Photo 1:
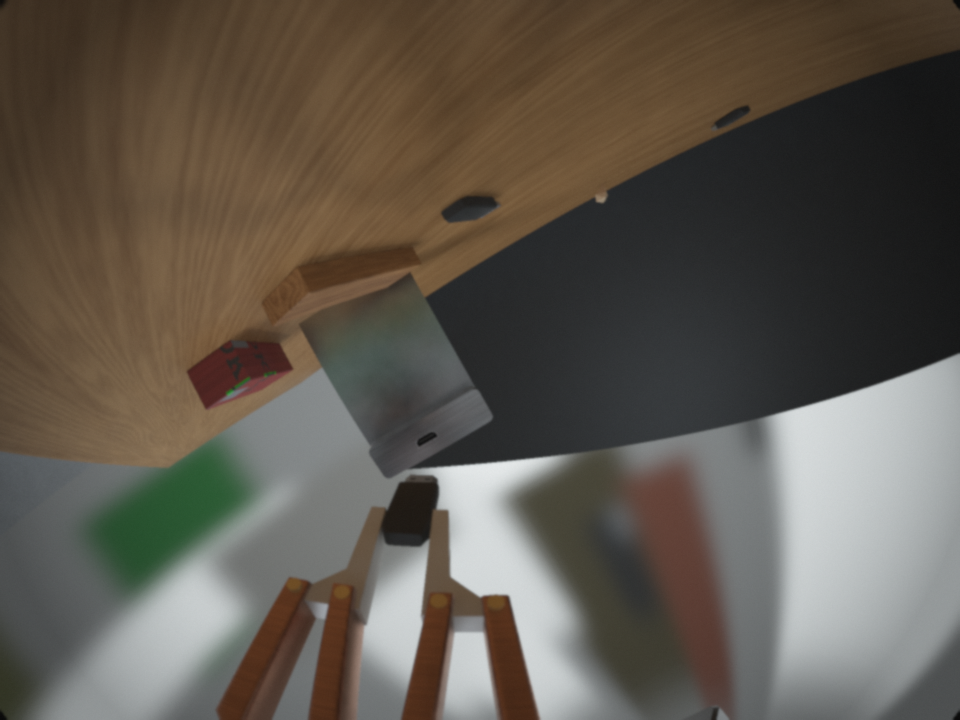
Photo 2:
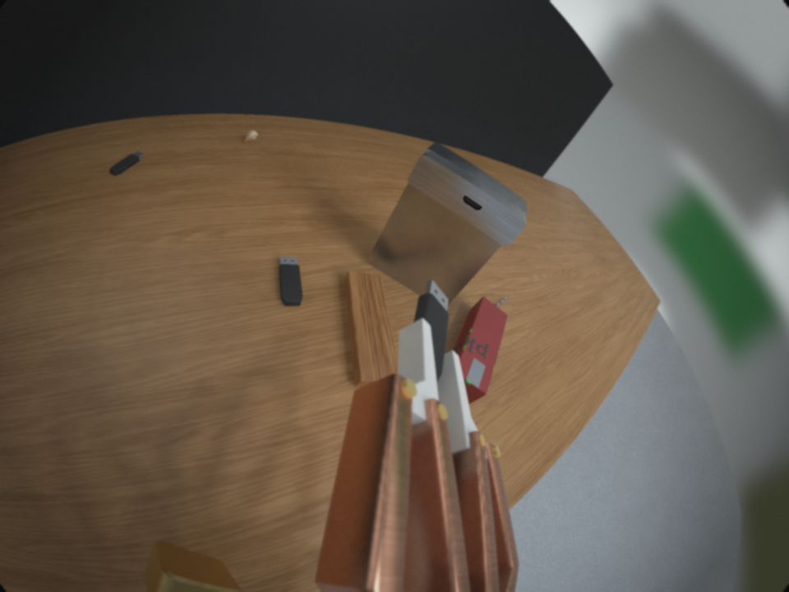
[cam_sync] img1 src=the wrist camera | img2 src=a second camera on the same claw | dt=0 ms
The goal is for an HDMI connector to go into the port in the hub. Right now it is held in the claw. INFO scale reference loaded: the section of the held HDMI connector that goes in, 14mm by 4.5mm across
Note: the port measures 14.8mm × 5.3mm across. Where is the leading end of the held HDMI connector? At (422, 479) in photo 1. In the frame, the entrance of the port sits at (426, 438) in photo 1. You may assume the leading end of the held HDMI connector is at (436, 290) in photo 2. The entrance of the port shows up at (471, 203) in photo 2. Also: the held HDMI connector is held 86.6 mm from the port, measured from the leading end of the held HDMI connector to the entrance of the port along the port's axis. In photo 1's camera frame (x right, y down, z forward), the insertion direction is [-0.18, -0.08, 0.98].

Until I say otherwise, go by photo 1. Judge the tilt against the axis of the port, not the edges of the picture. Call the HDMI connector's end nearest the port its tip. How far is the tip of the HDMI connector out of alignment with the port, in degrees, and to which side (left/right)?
10.0 degrees, right
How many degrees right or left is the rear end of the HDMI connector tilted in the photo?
10.0° left.
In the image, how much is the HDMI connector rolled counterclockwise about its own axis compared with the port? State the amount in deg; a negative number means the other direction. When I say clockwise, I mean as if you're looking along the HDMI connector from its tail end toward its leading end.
-28.6
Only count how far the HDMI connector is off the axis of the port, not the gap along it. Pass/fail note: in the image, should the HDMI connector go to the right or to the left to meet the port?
To the right
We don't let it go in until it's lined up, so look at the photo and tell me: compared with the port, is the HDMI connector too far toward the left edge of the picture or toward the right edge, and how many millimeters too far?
Toward the left edge, 4.5 mm
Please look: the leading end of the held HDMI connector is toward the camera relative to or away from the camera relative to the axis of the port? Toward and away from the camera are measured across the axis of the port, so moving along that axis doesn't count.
toward
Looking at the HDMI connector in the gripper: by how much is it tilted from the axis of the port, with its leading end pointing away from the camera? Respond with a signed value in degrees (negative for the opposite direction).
-2.6
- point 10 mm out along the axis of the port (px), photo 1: (427, 443)
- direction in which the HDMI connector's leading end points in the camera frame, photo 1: [-0.01, -0.14, 0.99]
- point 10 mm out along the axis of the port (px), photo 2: (469, 209)
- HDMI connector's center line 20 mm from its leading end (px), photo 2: (431, 325)
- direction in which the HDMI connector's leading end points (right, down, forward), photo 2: [0.20, -0.72, 0.66]
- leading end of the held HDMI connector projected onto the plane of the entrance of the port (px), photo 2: (465, 214)
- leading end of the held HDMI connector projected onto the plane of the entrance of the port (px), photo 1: (418, 427)
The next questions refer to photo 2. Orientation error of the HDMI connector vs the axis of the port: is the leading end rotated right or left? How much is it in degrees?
left, 9.2°
